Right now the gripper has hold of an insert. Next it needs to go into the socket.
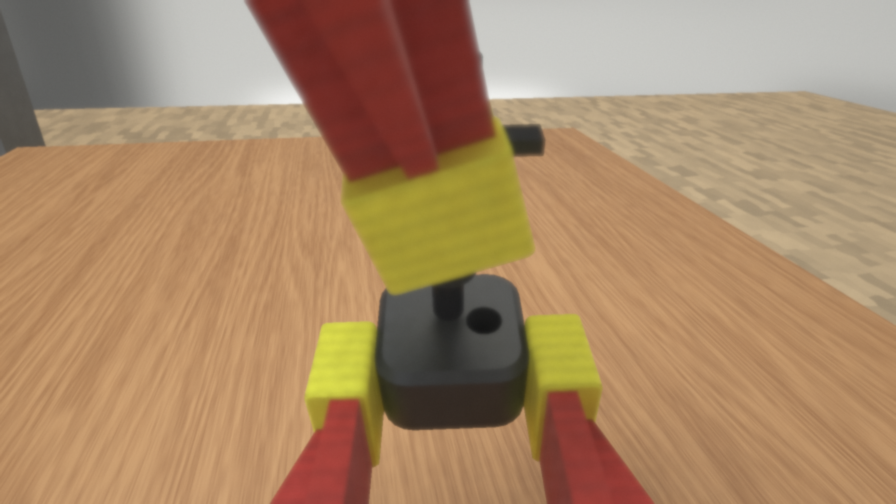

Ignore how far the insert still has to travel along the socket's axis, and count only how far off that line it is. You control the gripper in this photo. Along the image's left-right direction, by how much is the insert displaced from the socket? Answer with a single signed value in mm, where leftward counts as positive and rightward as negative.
+6.5 mm
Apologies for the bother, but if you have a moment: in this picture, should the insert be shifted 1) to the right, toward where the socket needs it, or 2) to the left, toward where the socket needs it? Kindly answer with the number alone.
1
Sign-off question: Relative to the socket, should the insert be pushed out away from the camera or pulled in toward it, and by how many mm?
In toward the camera, 1.4 mm
